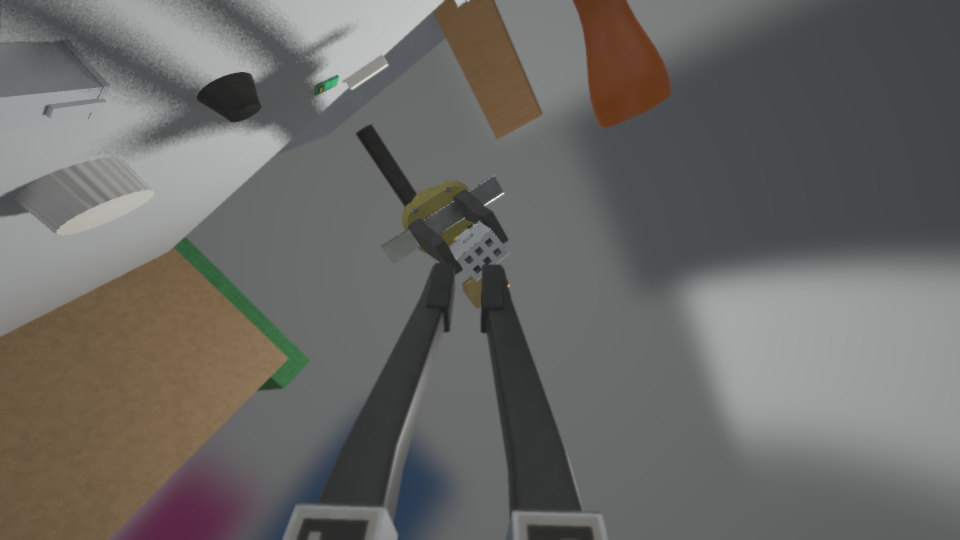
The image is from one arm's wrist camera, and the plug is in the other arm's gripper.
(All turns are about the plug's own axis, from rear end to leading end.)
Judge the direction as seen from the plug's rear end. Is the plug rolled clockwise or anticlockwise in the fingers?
clockwise
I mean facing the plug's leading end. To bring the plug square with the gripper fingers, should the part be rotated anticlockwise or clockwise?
clockwise
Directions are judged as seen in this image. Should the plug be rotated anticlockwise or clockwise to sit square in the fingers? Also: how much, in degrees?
clockwise, 8.7 deg
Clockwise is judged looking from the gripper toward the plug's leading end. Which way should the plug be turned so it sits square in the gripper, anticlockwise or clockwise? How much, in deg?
anticlockwise, 8.7 deg
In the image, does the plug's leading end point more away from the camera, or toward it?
toward
